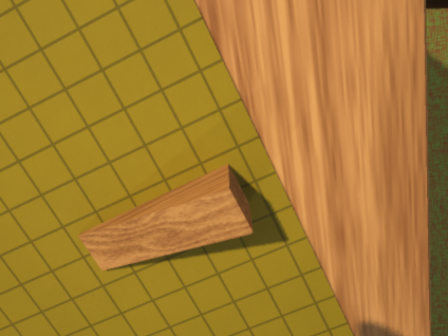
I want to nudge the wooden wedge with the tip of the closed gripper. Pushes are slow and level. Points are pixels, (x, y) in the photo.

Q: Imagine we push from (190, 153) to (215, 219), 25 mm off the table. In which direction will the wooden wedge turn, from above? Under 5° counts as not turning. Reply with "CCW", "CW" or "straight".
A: CW

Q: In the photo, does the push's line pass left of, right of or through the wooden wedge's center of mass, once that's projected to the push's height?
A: Right of it

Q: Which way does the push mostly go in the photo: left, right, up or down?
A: down
